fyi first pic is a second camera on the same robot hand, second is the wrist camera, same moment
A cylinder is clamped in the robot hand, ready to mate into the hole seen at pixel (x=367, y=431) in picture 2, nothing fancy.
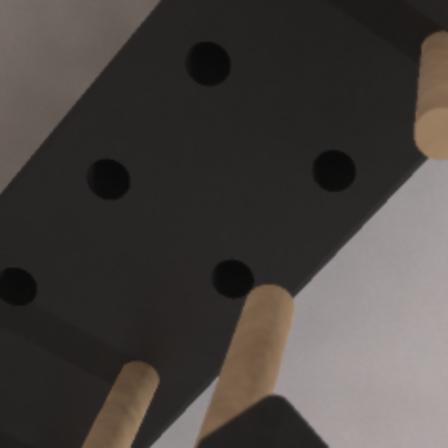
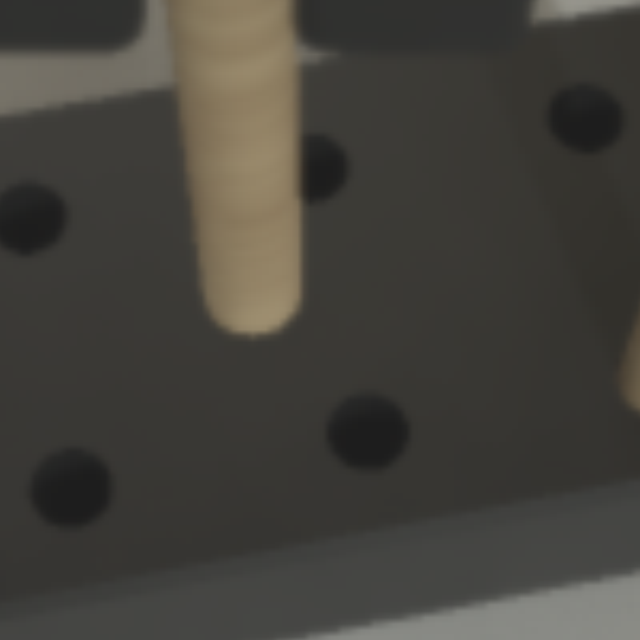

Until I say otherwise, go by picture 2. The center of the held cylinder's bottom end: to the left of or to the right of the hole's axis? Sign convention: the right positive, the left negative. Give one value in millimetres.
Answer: -8
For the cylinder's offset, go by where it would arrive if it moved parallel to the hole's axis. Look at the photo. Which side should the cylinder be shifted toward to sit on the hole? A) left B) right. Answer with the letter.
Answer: B
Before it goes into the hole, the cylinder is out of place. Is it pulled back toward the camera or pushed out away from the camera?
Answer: Pulled back
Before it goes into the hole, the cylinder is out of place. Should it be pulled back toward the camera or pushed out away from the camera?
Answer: Pushed out
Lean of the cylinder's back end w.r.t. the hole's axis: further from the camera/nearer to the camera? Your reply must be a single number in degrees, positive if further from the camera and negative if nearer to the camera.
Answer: 0
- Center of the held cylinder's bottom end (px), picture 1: x=270, y=307
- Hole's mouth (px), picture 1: x=333, y=171
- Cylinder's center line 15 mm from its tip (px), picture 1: x=253, y=361
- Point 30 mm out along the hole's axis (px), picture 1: x=314, y=245
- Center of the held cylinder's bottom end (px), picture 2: x=252, y=289
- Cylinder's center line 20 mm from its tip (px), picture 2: x=241, y=150
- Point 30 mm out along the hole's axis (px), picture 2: x=377, y=287
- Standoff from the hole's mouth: 35 mm
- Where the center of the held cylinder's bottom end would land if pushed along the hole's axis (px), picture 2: x=265, y=456
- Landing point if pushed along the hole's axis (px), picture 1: x=299, y=211
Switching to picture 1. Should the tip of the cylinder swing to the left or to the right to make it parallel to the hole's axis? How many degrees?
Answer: 0 degrees
